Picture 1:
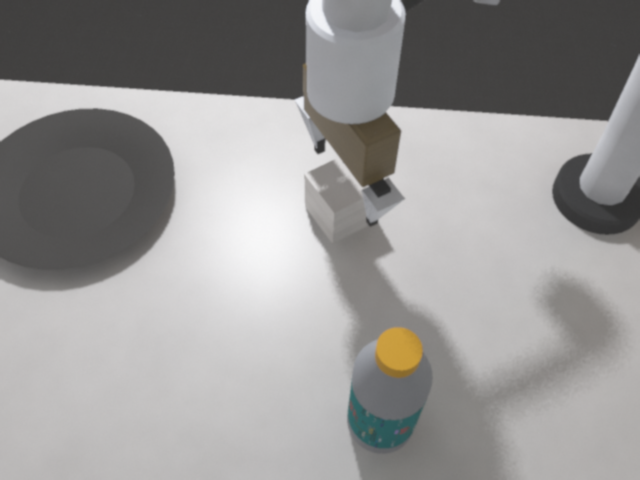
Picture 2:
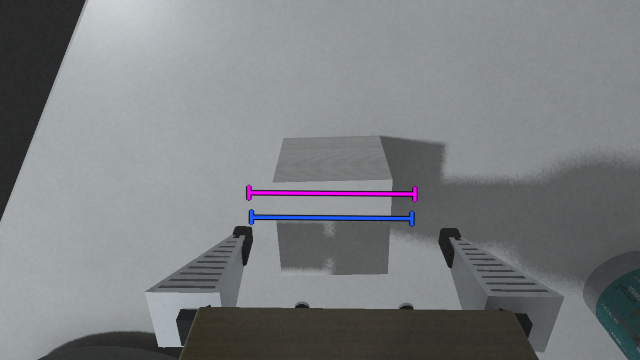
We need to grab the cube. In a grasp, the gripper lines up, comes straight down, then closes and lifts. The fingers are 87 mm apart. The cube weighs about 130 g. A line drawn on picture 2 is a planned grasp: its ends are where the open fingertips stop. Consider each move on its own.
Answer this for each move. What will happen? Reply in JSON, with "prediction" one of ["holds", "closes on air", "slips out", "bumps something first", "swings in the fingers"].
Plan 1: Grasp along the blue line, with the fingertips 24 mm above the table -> {"prediction": "holds"}
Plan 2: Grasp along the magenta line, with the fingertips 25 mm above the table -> {"prediction": "holds"}
